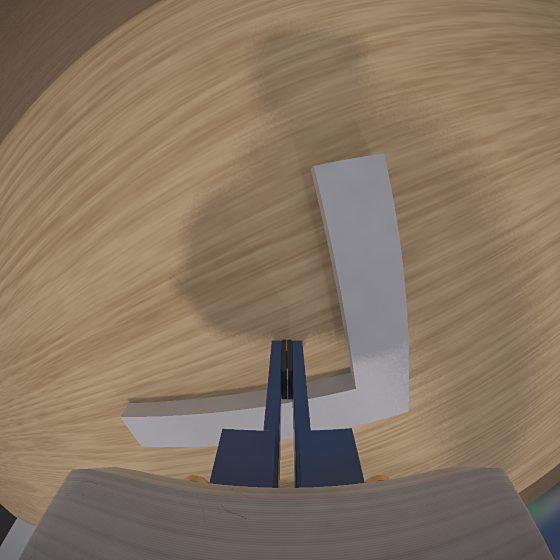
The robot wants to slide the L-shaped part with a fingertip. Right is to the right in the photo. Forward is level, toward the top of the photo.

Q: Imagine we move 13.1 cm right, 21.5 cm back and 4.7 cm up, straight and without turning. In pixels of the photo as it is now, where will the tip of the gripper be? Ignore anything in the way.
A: (423, 554)

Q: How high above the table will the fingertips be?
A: 5.5 cm

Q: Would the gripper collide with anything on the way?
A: Yes
